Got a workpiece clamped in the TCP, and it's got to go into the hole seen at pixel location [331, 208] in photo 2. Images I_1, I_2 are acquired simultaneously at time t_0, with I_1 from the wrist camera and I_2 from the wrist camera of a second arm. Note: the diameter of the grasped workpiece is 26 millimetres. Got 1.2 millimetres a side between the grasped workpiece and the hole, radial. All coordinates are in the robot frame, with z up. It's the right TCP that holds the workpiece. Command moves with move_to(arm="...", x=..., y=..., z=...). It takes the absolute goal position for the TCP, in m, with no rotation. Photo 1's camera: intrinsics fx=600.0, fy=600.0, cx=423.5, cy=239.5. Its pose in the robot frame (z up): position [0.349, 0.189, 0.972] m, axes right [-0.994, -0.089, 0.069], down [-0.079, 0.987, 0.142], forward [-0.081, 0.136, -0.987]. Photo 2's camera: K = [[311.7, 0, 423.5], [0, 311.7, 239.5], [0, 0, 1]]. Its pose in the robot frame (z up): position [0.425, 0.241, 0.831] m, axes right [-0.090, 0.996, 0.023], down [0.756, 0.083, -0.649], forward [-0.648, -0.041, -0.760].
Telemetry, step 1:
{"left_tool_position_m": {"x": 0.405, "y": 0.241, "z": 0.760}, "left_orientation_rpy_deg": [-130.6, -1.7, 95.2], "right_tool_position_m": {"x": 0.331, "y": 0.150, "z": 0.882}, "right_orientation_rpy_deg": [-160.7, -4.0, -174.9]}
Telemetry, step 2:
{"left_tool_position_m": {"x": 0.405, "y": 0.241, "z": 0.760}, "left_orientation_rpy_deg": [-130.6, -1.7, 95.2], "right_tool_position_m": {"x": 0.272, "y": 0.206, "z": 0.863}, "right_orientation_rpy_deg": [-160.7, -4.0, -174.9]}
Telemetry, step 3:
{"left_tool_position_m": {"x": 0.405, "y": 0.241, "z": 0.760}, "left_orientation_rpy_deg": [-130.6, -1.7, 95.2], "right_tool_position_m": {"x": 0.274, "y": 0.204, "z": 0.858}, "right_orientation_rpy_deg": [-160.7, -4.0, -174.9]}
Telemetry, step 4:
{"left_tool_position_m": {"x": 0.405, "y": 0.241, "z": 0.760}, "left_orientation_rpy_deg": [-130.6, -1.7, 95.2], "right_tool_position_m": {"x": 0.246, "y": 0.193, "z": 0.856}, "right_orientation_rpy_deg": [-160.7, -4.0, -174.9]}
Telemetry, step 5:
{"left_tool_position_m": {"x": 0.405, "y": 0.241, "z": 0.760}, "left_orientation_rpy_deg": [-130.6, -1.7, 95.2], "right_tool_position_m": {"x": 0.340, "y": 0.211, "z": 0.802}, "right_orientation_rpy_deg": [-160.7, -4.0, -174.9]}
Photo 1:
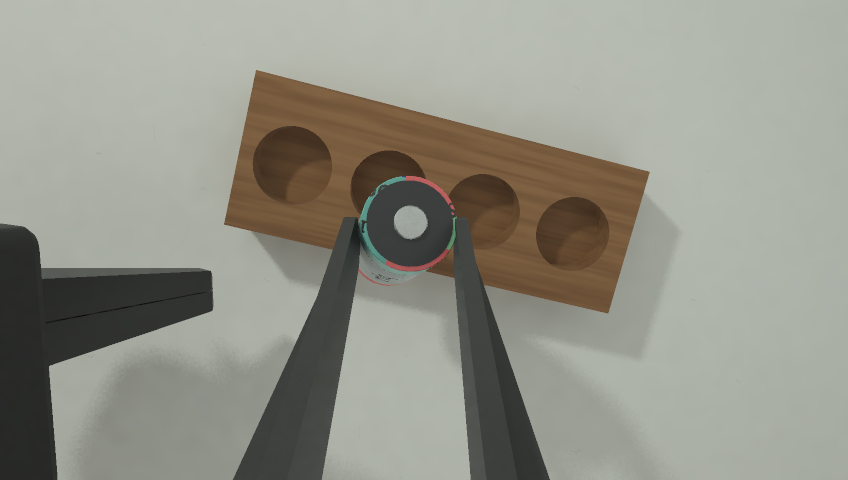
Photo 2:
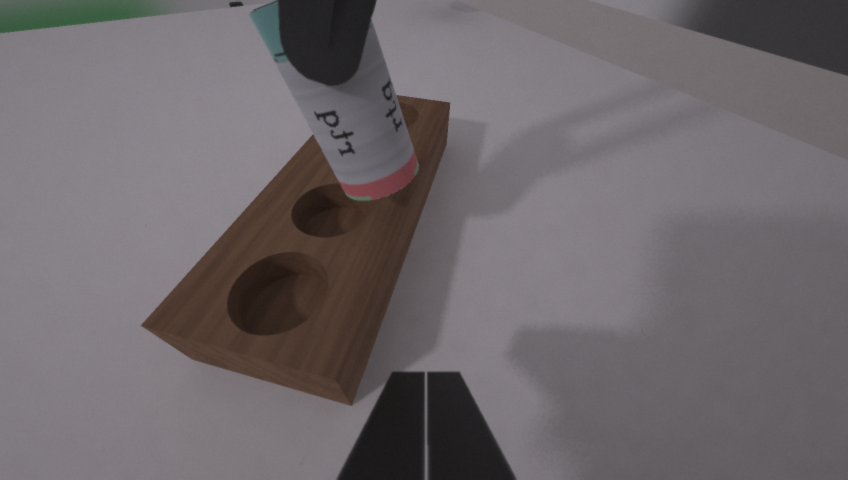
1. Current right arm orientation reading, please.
[-160.7, -4.0, -174.9]

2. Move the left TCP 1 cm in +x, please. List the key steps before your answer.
Now at {"x": 0.405, "y": 0.241, "z": 0.760}
Move by {"x": 0.010, "y": 0.000, "z": 0.000}
x: 0.405 + 0.010 = 0.415
y: 0.241 + 0.000 = 0.241
z: 0.760 + 0.000 = 0.760
Answer: move_to(arm="left", x=0.415, y=0.241, z=0.760)

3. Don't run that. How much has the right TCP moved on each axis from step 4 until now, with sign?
{"x": 0.094, "y": 0.018, "z": -0.054}
